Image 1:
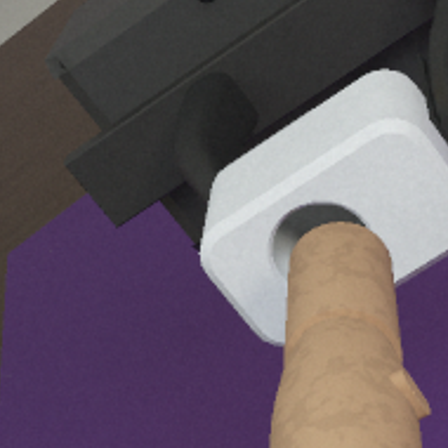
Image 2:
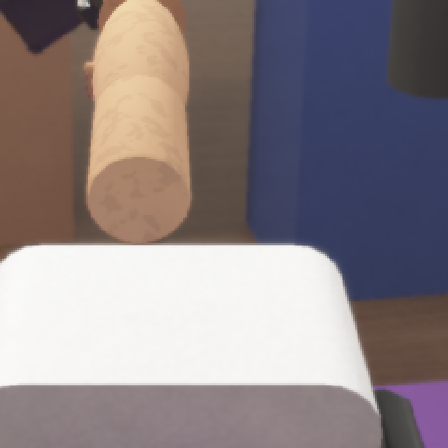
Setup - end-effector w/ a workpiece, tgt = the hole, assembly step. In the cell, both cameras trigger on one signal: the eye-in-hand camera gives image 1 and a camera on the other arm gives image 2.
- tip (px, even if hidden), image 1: (340, 267)
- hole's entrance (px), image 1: (322, 251)
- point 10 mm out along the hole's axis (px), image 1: (322, 284)
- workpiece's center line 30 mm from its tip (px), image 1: (344, 394)
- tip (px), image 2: (138, 200)
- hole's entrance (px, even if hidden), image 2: (190, 325)
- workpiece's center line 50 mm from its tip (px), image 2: (141, 43)
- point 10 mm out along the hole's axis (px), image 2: (187, 272)
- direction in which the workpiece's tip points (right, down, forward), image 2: [0.00, 0.42, -0.91]
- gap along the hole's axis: 19 mm
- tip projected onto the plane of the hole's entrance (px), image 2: (137, 292)
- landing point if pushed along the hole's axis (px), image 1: (338, 205)

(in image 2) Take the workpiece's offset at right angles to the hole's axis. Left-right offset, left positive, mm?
6 mm

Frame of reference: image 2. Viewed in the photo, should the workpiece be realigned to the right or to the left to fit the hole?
Right

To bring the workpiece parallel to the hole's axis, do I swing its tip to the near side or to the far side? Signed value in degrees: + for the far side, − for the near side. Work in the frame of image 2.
0

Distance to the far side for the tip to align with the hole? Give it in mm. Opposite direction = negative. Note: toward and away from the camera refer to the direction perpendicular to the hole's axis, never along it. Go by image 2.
5

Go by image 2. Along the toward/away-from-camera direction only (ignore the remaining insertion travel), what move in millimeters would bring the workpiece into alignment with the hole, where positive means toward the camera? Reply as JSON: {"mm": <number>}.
{"mm": -5}

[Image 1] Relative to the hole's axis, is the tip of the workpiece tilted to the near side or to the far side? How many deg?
0°

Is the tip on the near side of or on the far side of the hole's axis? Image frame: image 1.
near side
